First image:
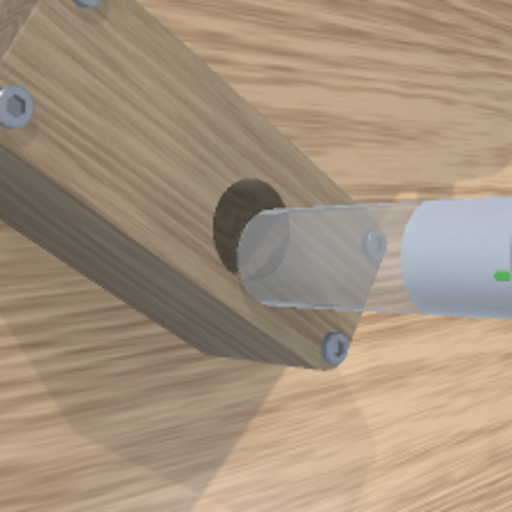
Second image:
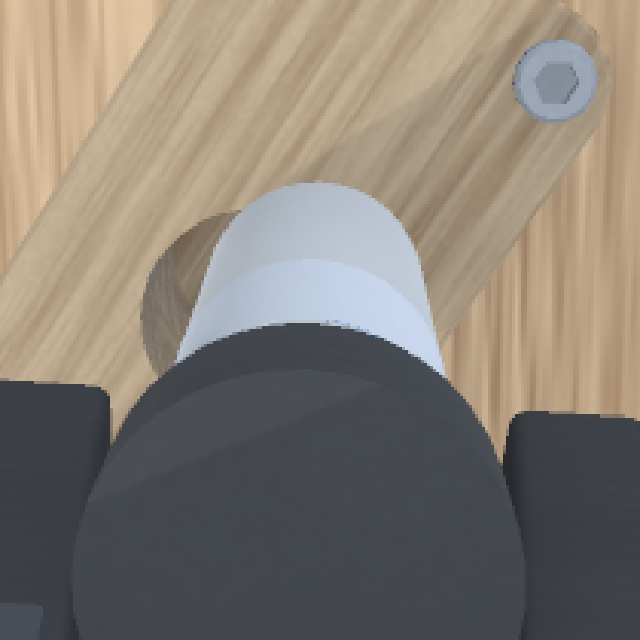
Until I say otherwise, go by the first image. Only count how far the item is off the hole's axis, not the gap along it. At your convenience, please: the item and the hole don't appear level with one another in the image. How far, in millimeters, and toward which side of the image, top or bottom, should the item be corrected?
Toward the top, 5.5 mm
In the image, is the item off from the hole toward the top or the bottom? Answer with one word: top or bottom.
bottom
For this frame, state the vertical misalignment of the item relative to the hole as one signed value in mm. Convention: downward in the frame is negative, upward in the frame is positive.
-5.5 mm
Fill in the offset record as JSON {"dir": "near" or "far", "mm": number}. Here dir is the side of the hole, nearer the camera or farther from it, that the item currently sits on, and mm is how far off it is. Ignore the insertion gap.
{"dir": "far", "mm": 3.4}
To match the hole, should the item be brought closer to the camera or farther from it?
Closer
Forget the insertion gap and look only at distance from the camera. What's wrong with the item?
Too far from the camera.
